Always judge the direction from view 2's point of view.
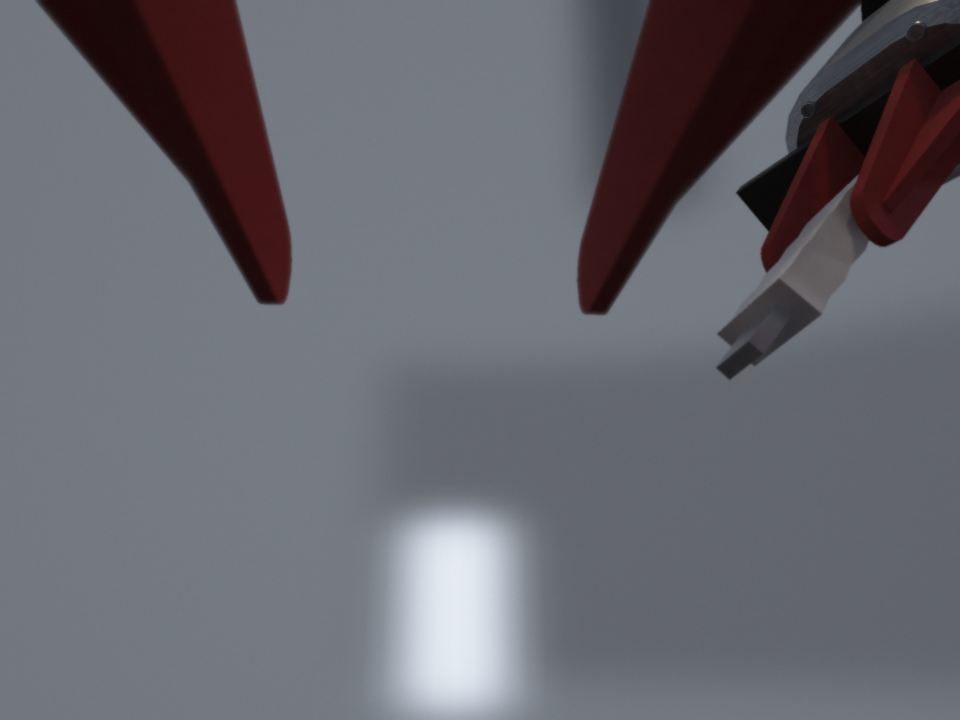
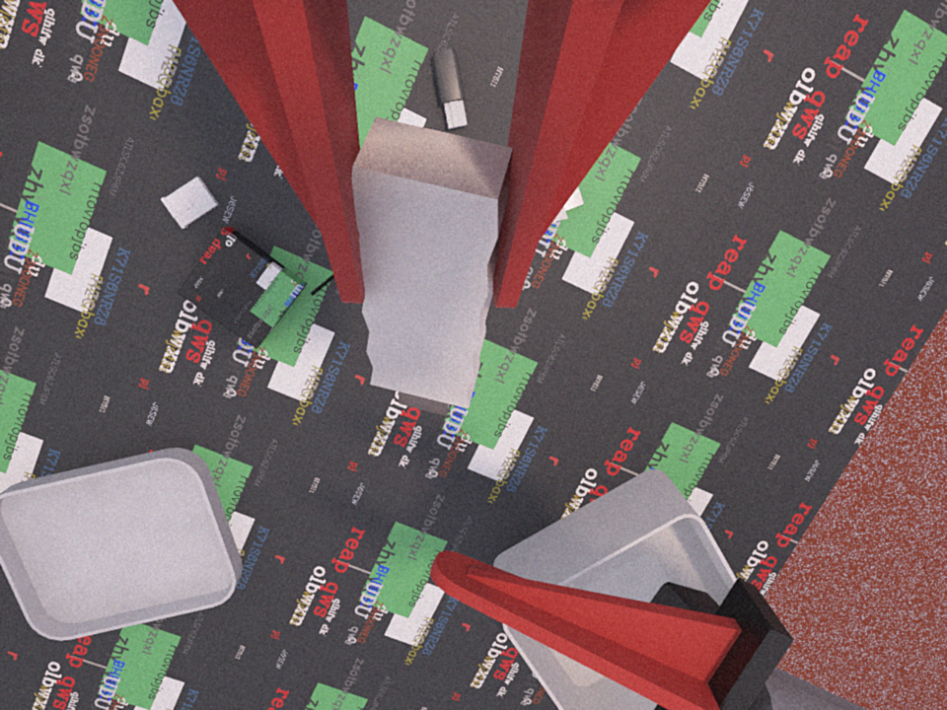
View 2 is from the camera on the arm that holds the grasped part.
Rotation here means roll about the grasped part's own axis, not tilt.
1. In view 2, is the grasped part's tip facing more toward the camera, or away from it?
Away

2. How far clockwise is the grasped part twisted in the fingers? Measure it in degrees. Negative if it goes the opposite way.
13.8

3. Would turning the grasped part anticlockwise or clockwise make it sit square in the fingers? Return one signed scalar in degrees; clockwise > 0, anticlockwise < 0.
-13.8
